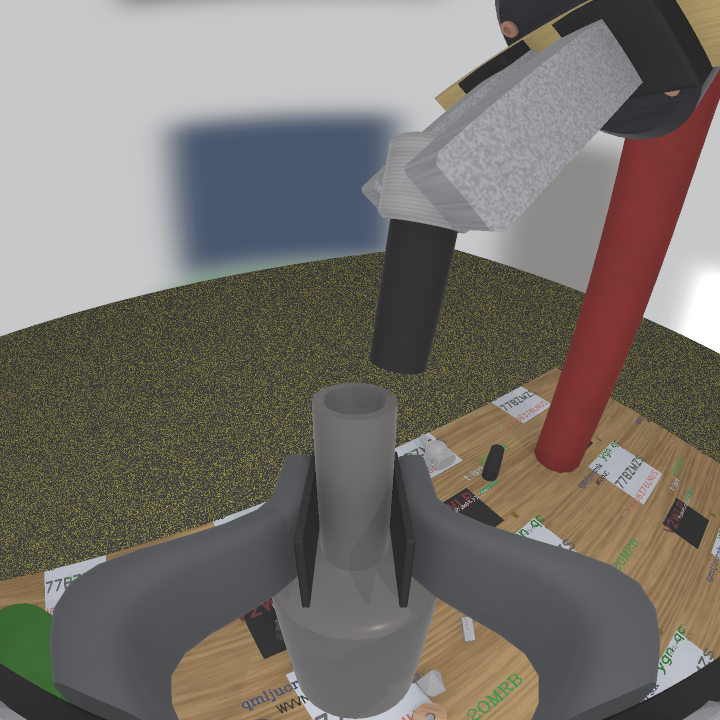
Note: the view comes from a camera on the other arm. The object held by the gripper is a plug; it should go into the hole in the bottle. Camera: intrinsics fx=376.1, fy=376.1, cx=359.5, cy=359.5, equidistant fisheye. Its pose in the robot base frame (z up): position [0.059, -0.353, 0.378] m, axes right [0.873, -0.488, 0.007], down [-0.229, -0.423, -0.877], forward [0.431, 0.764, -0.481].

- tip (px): [397, 362]
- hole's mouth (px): [354, 399]
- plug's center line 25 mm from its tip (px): [423, 231]
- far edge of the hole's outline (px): [356, 386]
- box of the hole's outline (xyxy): [322, 386, 386, 414]
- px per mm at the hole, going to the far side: 2.3
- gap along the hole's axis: 7.0 mm
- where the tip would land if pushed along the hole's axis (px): [396, 395]
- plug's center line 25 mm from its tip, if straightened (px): [402, 228]

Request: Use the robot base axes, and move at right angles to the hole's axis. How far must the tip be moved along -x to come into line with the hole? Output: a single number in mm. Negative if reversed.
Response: +8.0

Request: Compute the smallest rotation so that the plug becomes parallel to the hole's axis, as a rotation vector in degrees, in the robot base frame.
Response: [-4, -7, 1]

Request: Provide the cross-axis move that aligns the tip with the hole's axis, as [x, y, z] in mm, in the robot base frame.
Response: [-8.0, 2.4, 0.3]

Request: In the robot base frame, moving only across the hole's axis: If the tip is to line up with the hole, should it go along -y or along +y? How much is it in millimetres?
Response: +y, 2.4 mm

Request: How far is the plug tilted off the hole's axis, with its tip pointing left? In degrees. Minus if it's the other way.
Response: +9

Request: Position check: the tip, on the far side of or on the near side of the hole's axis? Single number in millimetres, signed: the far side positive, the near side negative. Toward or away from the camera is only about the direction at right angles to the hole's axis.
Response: +2.2
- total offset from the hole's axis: 8.4 mm
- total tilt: 9 deg
